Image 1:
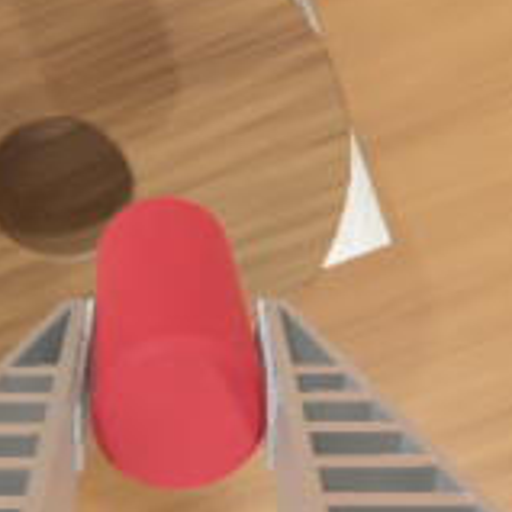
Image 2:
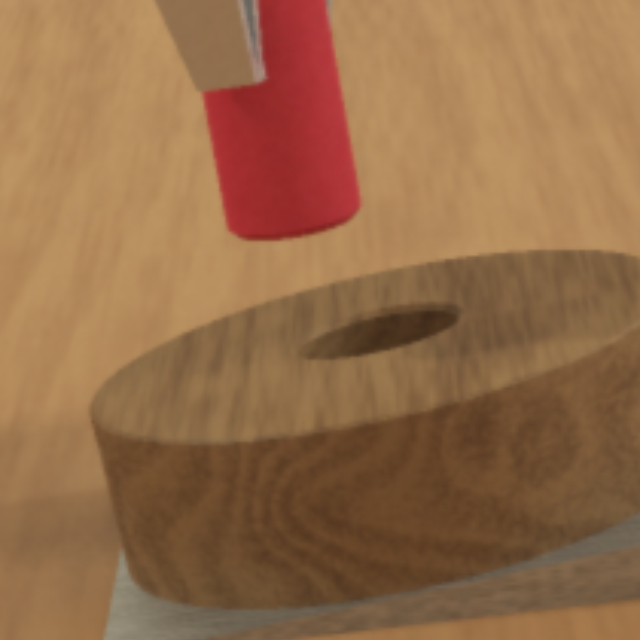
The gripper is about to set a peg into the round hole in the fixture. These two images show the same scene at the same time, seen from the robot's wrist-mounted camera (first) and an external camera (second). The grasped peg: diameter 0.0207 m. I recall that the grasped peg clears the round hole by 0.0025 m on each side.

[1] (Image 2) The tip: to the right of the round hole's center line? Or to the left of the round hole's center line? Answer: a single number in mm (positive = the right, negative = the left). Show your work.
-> Tip at (295, 224), round hole at (376, 330)
Gap along the axis ≈ 22.5 mm
Pushed straight in, it lands at (328, 365)
Its miss has a component of 55.0 px to the left
Scale that way ≈ 6.51 px/mm
Offset = 55.0 / 6.51 = 8.4 mm
So: -8.4

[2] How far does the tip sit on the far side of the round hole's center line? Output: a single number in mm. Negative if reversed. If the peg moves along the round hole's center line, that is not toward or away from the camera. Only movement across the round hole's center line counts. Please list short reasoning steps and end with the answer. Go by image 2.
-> Image 2: tip at (295, 224), round hole at (376, 330)
Image 1: tip at (163, 256), round hole at (58, 192)
Let g be the gap along the axis, d the offset away from image 2's camera, and s the offset to the right in image 2
s ≈ -8.5 mm
In image 2 it looks 18.3 mm out along the axis: 0.97 g + 0.24 d = 18.3
In image 1 it looks 17.0 mm across the axis (right is positive): -0.84 d - 0.55 s = 17.0
Solving: g = 22.5 mm, d = -14.7 mm
So: -14.7

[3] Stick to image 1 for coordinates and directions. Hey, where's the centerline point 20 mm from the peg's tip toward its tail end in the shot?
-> (169, 315)

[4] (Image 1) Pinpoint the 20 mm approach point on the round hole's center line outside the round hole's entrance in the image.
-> (53, 243)

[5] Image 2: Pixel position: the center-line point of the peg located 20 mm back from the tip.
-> (272, 96)

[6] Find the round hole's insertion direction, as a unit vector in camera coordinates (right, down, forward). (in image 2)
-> [0.21, 0.96, 0.20]

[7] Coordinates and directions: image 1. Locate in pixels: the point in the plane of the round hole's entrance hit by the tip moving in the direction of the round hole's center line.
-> (157, 198)
